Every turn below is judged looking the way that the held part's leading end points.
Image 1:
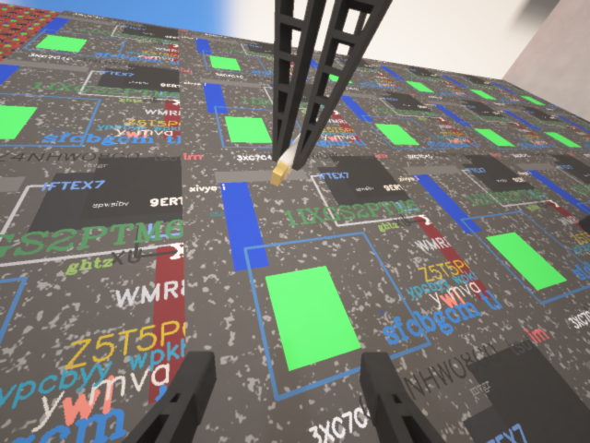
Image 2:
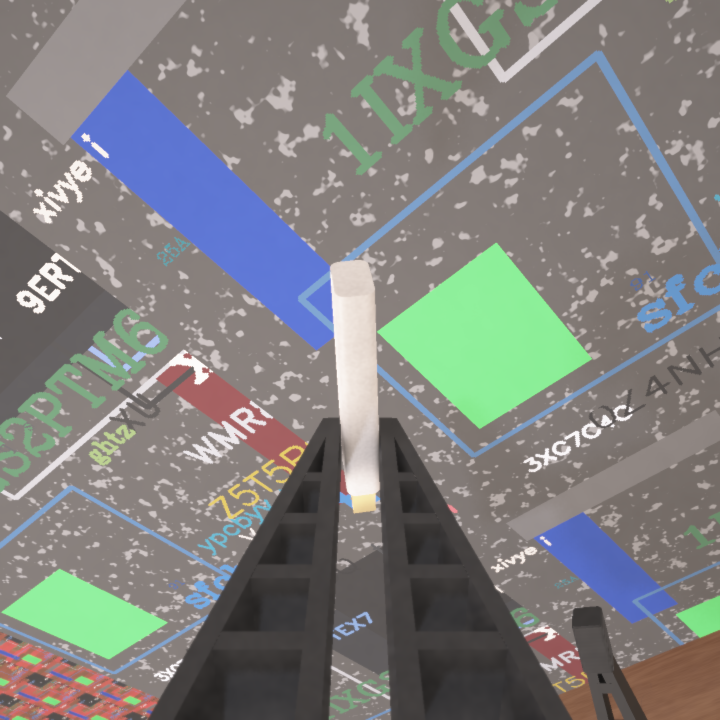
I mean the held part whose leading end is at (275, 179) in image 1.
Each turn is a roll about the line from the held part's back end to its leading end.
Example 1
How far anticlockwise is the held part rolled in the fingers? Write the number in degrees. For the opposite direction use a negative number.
8
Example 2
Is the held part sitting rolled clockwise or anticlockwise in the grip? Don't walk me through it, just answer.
Anticlockwise
